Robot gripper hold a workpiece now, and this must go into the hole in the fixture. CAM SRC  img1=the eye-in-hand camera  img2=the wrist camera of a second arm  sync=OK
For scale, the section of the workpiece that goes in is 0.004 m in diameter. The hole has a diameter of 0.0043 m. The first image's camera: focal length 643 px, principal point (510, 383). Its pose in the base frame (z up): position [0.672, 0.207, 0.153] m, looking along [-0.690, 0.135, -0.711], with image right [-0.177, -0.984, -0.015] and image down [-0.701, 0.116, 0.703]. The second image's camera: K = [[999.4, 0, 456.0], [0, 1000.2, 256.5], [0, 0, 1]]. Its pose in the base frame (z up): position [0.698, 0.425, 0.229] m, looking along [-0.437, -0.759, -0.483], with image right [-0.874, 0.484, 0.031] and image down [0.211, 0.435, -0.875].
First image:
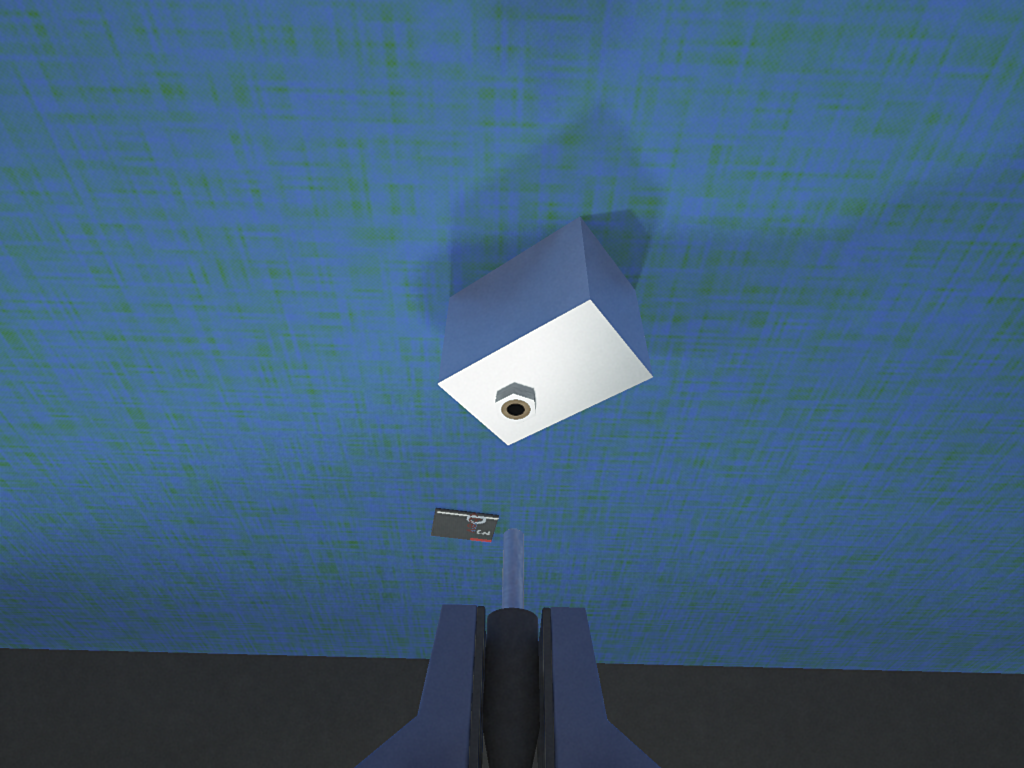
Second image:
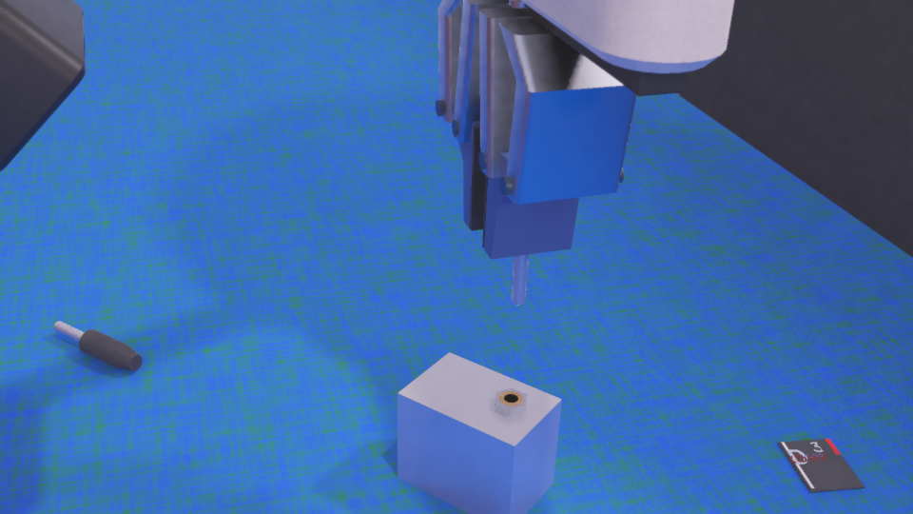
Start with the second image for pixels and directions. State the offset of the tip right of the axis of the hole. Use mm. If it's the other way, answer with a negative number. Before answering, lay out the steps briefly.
Tip at (518, 302), hole at (511, 398)
Gap along the axis ≈ 33.2 mm
Pushed straight in, it lands at (511, 398)
Its miss has a component of 0.1 px right
Scale that way ≈ 3.39 px/mm
Offset = 0.1 / 3.39 = 0.0 mm
Final answer: 0.0

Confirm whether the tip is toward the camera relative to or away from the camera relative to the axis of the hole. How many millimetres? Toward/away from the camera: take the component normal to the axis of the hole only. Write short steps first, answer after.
The second image: tip at (518, 302), hole at (511, 398)
The first image: tip at (513, 532), hole at (515, 409)
Let g be the gap along the axis, d the offset away from the second image's camera, and s the offset to the right in the second image
s ≈ 0.0 mm
In the second image it looks 26.6 mm out along the axis: 0.8 g + 0.6 d = 26.6
In the first image it looks -0.1 mm across the axis (right is positive): 0.91 d - 0.4 s = -0.1
Solving: g = 33.3 mm, d = -0.1 mm
Final answer: 0.1 mm toward
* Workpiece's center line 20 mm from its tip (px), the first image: (512, 630)
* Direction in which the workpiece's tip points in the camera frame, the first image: [0.02, -0.70, 0.71]
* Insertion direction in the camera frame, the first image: [0.01, -0.70, 0.71]
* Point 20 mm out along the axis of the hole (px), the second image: (515, 342)
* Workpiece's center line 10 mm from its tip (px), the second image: (520, 271)
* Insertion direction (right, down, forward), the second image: [-0.03, 0.88, 0.48]
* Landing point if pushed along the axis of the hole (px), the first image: (515, 409)
